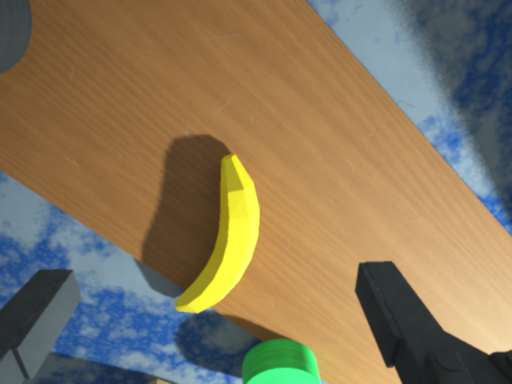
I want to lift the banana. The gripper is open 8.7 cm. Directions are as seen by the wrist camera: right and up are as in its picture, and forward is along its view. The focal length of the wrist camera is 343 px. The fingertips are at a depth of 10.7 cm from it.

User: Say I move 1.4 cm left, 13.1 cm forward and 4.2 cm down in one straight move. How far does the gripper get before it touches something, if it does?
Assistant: All the way

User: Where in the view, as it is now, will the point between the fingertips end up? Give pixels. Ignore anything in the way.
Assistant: [219, 291]

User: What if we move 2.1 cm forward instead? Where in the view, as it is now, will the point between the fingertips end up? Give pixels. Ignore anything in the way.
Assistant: [224, 265]

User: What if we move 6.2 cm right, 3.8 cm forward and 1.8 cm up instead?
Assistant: [375, 214]

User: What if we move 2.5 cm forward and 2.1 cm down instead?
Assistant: [225, 317]

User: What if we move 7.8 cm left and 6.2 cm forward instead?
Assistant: [74, 247]

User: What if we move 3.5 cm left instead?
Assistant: [107, 280]

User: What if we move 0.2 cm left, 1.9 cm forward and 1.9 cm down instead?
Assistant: [217, 318]
